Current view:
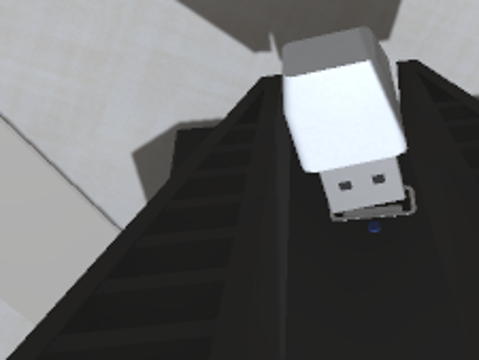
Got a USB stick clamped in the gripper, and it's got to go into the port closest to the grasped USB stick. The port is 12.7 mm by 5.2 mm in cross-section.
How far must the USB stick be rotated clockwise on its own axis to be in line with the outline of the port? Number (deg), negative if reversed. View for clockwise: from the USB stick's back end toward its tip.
2
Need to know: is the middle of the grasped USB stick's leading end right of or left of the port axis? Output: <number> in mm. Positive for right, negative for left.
-0.6
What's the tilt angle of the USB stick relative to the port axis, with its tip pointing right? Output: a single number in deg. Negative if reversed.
7
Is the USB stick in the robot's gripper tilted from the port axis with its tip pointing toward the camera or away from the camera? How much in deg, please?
0 deg
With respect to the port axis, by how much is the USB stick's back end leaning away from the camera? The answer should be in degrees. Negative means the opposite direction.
0
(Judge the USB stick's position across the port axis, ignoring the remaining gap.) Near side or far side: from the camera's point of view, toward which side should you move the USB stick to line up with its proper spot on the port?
Far side
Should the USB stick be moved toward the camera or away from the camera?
away from the camera
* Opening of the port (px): (371, 203)
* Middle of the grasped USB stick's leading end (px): (367, 197)
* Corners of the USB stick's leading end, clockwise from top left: (330, 194), (402, 180), (406, 199), (332, 214)
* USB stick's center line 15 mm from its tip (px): (348, 129)
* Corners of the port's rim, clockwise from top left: (332, 195), (409, 188), (412, 211), (333, 218)
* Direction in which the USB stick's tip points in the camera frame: [0.22, 0.74, 0.63]
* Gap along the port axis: 2.7 mm
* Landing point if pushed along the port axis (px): (368, 209)
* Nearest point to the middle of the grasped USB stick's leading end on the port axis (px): (370, 191)
